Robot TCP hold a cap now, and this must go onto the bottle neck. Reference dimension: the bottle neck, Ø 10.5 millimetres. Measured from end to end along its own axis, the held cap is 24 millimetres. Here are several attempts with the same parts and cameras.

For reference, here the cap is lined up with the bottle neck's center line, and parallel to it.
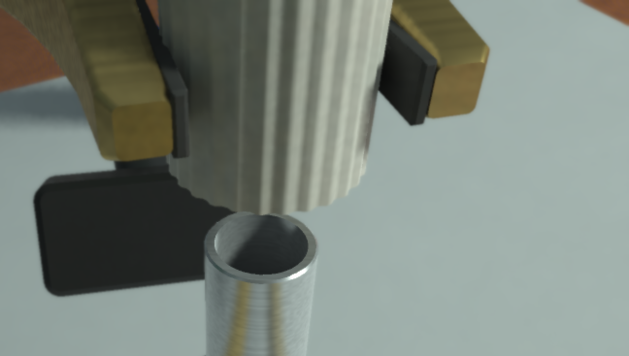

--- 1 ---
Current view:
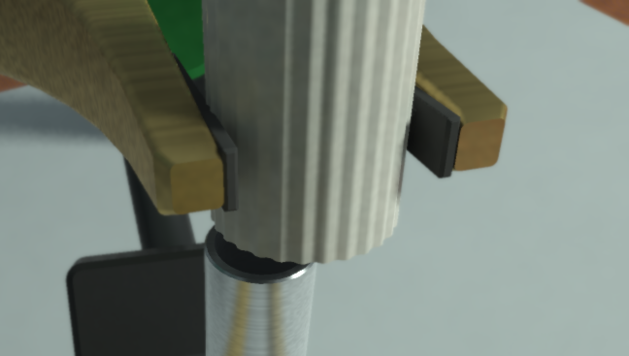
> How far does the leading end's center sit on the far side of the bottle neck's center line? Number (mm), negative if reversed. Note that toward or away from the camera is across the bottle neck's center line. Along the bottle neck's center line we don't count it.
0.9

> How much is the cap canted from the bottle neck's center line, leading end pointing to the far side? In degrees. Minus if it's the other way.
-6

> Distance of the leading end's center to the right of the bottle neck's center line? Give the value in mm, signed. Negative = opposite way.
3.5
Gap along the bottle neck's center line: 3.3 mm

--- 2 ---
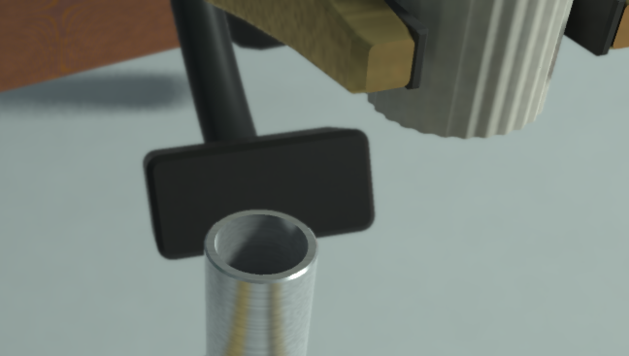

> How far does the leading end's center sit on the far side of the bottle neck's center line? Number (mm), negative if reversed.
15.8

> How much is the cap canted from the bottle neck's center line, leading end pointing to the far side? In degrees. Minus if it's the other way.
1

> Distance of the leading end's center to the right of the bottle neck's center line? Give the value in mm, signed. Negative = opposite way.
15.3
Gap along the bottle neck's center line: 9.1 mm

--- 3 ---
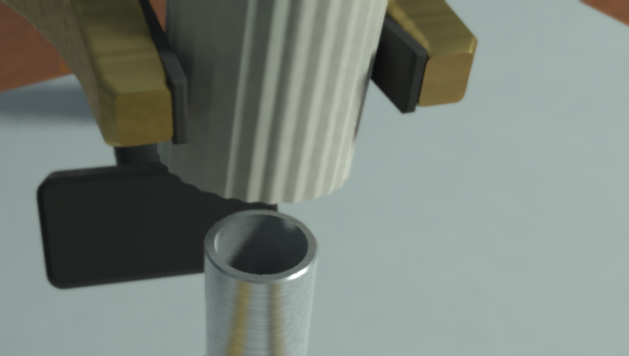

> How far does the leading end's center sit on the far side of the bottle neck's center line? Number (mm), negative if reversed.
1.6

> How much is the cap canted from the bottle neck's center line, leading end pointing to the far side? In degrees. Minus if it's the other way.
-7

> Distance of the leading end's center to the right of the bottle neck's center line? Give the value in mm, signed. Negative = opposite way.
-1.1
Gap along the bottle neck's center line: 8.4 mm

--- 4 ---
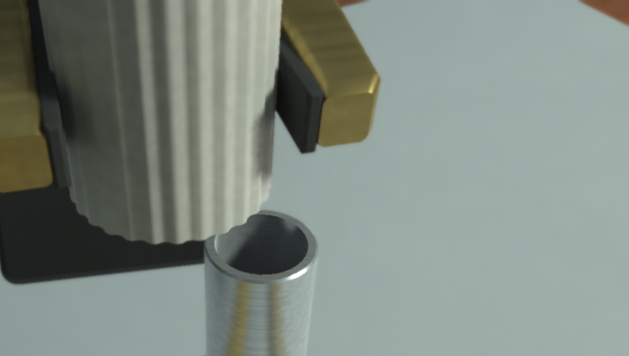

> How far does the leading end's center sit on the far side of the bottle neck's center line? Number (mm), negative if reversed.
-1.7

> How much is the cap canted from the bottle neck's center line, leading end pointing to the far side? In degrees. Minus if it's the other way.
0

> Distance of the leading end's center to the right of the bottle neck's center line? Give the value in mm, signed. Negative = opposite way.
-7.8
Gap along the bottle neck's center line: 8.2 mm

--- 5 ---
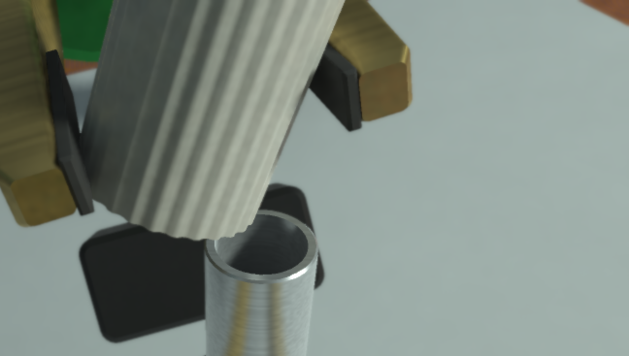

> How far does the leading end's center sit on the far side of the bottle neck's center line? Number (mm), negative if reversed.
1.2

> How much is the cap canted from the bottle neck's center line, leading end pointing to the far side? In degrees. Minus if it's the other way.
-8

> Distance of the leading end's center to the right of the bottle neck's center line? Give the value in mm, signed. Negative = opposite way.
-8.5
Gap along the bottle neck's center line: 5.7 mm

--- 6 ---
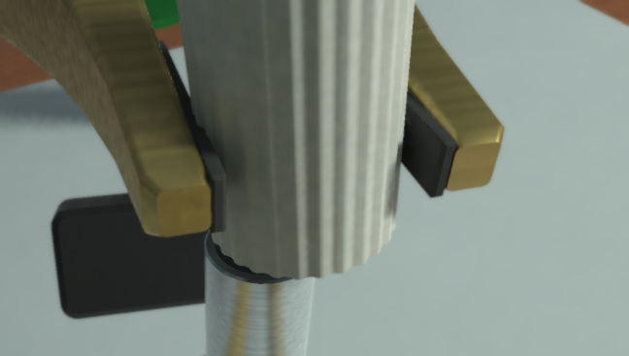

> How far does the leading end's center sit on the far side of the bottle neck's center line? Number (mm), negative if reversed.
0.4

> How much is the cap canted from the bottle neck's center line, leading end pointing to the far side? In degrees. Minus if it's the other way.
2

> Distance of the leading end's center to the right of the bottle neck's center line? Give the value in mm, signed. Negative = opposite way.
3.3
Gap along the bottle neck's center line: 3.3 mm

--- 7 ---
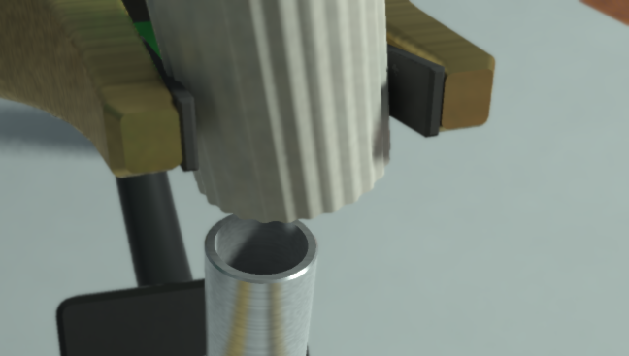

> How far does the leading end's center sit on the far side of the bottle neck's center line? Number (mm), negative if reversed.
0.8

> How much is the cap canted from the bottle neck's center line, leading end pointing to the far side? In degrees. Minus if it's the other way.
4

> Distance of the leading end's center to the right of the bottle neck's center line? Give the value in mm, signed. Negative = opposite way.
2.1
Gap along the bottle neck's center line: 9.0 mm
